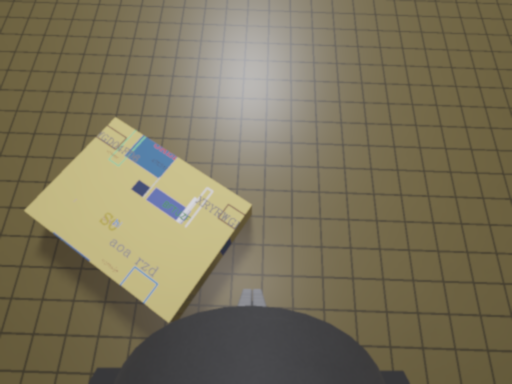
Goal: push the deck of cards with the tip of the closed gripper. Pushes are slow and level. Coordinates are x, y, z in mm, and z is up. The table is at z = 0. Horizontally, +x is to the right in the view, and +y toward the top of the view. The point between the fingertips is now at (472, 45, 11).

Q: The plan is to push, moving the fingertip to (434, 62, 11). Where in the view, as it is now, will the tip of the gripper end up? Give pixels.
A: (171, 255)

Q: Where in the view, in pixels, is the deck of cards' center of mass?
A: (145, 212)

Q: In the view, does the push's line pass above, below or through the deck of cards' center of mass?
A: Below it

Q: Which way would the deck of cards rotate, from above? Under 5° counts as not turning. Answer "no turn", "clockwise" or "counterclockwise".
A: clockwise

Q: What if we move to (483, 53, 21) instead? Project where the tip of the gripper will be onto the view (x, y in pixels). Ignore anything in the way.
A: (278, 273)

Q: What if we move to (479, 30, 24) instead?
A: (267, 333)
